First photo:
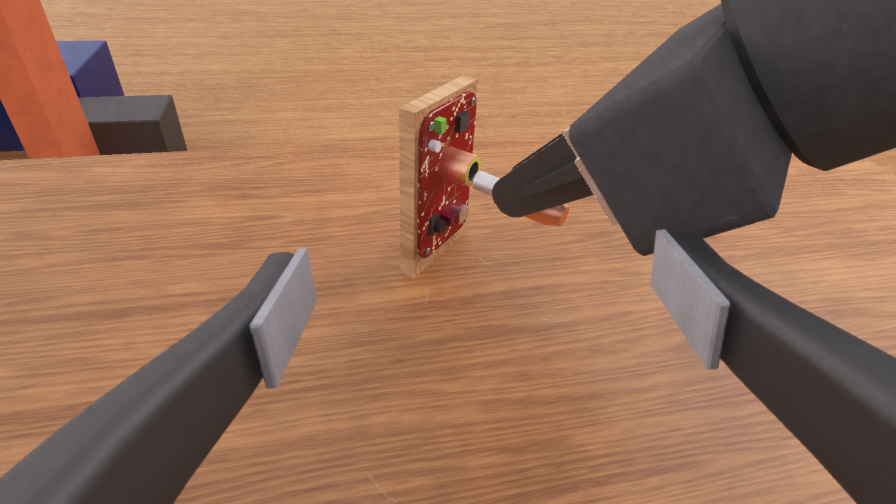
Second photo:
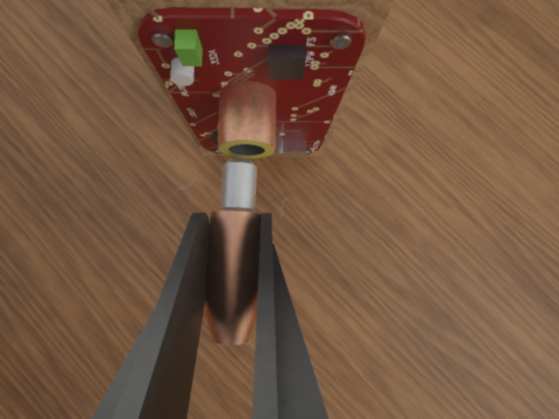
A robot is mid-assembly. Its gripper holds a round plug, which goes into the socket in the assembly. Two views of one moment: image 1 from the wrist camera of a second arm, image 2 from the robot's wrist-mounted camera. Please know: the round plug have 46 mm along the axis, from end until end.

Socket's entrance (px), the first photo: [473, 171]
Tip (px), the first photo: [475, 179]
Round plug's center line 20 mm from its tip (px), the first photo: [512, 194]
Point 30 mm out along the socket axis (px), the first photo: [531, 192]
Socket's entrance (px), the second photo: [246, 150]
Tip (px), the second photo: [240, 161]
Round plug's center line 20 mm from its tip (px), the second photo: [236, 237]
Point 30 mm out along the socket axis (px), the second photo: [244, 267]
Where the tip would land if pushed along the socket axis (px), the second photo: [240, 152]
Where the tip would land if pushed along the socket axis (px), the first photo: [470, 177]
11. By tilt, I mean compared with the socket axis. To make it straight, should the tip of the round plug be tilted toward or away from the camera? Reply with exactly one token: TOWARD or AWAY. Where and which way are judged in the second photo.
AWAY
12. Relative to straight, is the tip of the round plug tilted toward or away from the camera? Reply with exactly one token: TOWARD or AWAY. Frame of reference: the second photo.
TOWARD
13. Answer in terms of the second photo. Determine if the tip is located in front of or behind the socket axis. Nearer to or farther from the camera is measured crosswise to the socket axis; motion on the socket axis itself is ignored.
Behind
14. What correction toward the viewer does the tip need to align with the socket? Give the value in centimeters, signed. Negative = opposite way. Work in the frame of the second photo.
+0.25
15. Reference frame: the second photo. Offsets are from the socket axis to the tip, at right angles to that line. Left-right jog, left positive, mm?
-1.6 mm
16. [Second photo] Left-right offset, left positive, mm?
1.6 mm
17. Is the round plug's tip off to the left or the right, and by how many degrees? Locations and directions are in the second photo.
The right, 1.9°
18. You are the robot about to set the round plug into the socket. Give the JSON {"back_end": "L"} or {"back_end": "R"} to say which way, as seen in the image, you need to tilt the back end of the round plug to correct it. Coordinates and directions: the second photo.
{"back_end": "R"}
